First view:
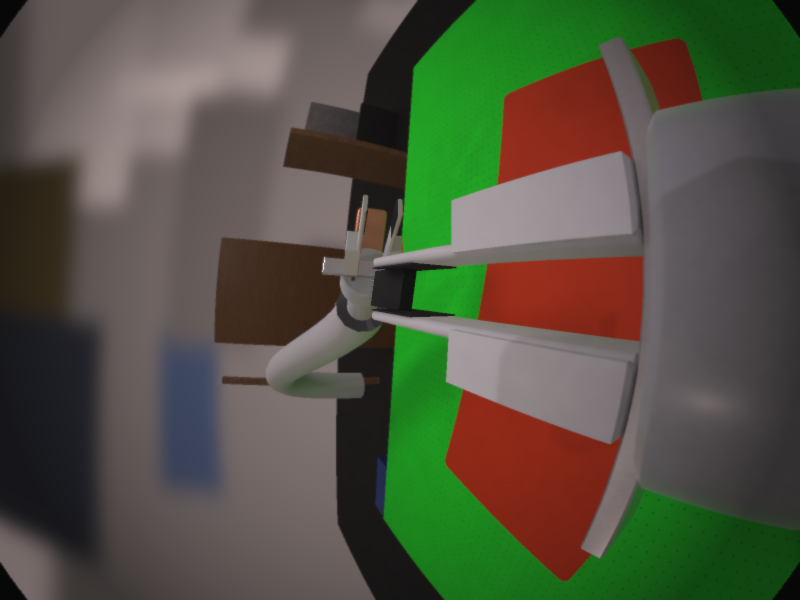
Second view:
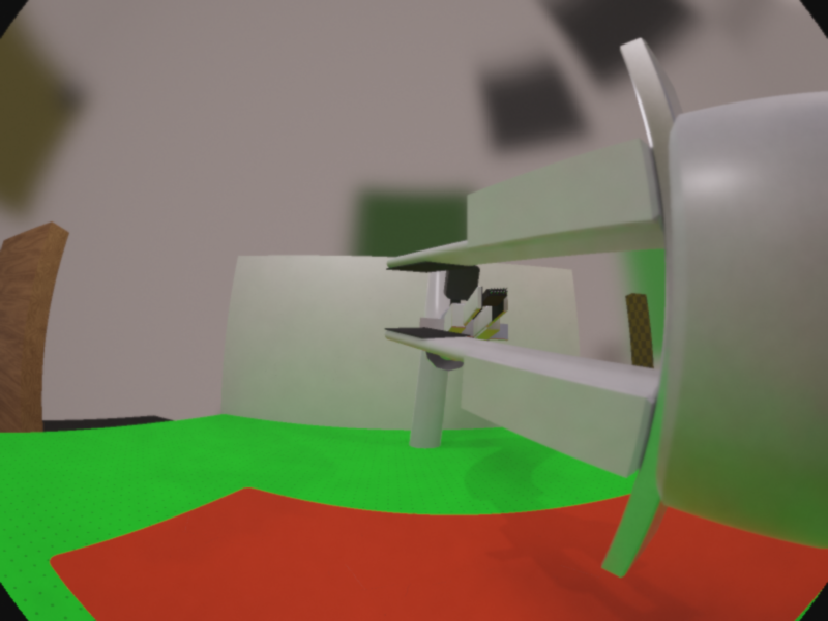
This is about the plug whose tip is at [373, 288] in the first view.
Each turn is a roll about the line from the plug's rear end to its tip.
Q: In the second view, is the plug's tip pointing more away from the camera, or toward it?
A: toward
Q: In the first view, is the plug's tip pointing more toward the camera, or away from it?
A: away
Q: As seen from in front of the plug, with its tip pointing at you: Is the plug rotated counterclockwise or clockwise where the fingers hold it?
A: counterclockwise
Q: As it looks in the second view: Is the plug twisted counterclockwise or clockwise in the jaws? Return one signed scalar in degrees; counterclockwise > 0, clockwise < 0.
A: 7
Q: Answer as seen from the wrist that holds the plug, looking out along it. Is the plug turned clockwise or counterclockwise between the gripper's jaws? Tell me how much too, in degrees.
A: clockwise, 7°
